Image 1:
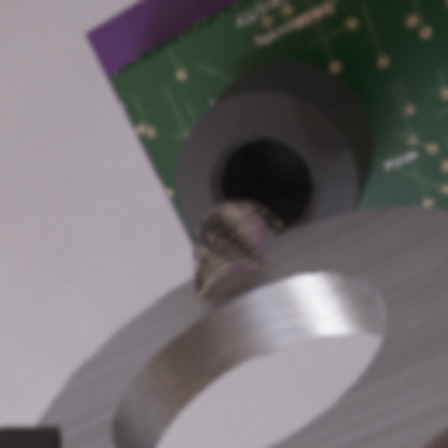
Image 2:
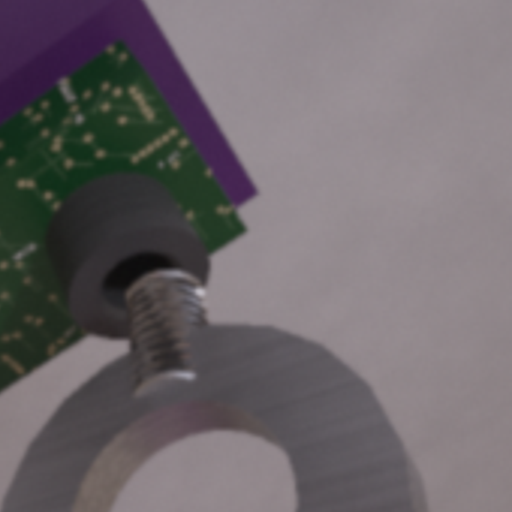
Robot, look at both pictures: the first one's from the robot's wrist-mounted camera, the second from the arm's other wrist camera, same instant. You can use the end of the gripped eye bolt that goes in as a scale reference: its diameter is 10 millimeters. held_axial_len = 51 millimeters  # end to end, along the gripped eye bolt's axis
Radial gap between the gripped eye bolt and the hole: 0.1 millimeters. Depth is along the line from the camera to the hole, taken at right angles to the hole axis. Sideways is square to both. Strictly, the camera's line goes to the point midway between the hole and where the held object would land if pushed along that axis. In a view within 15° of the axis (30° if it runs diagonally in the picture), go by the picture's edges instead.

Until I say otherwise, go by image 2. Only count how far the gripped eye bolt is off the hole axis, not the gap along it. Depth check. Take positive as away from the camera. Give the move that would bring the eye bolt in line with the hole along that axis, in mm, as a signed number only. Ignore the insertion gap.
+3.0
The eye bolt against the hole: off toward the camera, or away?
toward the camera
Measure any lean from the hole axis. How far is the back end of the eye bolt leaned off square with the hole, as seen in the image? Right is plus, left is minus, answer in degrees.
-16°
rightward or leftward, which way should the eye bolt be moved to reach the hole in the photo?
leftward
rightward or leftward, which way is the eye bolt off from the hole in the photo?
rightward
